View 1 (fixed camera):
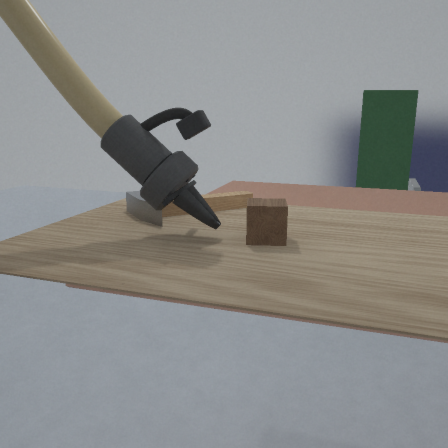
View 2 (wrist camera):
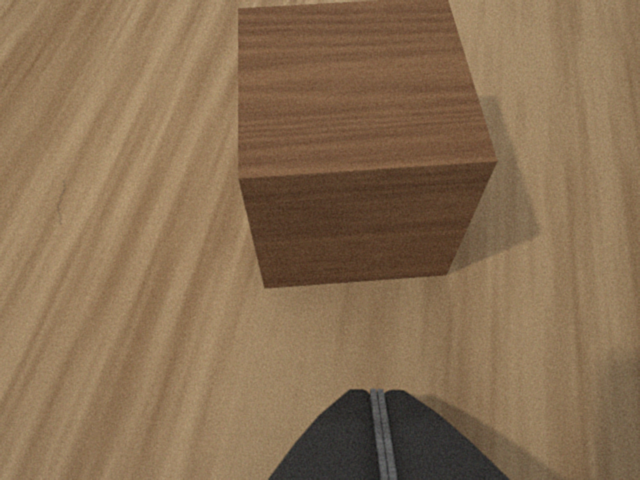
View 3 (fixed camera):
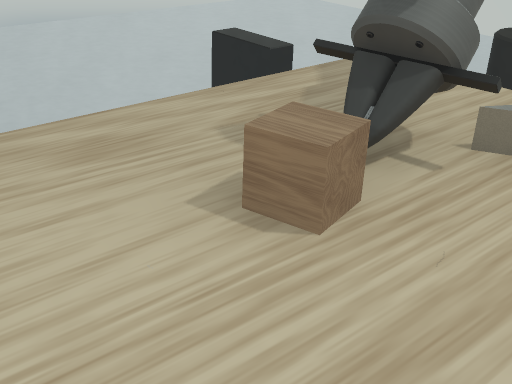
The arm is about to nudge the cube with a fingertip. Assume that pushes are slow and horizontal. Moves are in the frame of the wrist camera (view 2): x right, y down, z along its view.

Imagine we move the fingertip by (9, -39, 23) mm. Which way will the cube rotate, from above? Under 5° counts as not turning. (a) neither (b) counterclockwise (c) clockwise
b

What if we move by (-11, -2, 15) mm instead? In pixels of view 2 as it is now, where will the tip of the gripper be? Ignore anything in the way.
(324, 373)

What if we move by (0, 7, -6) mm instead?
(379, 447)

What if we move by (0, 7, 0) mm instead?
(376, 438)

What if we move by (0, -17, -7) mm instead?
(379, 328)
